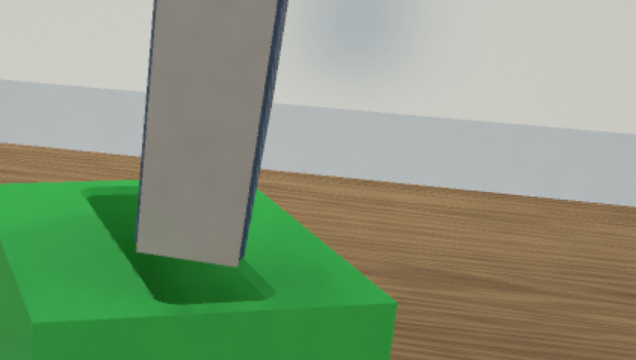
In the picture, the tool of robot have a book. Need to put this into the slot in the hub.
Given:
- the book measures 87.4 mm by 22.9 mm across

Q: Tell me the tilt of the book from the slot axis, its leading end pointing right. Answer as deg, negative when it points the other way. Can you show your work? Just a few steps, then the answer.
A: Leading end at (211, 162)
30 mm back along its center line: (227, 38)
If it were straight, that would be at (220, 30)
The difference has a component of 6.5 px right
At about 4.52 px/mm, that's 6.5 / 4.52 = 1.4 mm
Its upper end leans asin(1.4 / 30) = 3° that way, so its leading end points left
Final answer: -3
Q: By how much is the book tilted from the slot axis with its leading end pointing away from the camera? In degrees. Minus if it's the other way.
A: +14
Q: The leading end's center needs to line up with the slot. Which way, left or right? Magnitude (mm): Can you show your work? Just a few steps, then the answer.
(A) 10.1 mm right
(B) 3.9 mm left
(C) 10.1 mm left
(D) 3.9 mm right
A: Leading end at (211, 162), slot at (165, 235)
Gap along the axis ≈ 20.2 mm
Pushed straight in, it lands at (206, 244)
Its miss has a component of 41.4 px right
Scale that way ≈ 4.08 px/mm
Offset = 41.4 / 4.08 = 10.1 mm
Final answer: C
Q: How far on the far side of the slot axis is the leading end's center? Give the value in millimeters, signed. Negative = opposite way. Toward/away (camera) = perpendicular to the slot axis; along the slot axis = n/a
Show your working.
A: Leading end at (211, 162), slot at (165, 235)
Gap along the axis ≈ 20.2 mm
Pushed straight in, it lands at (206, 244)
Its miss has a component of 6.4 px towards the camera
Scale that way ≈ 1.25 px/mm
Offset = 6.4 / 1.25 = 5.1 mm
Final answer: -5.1
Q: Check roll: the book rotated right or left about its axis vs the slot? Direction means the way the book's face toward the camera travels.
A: left
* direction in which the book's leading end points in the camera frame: [-0.06, 0.79, 0.61]
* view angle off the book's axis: 63°
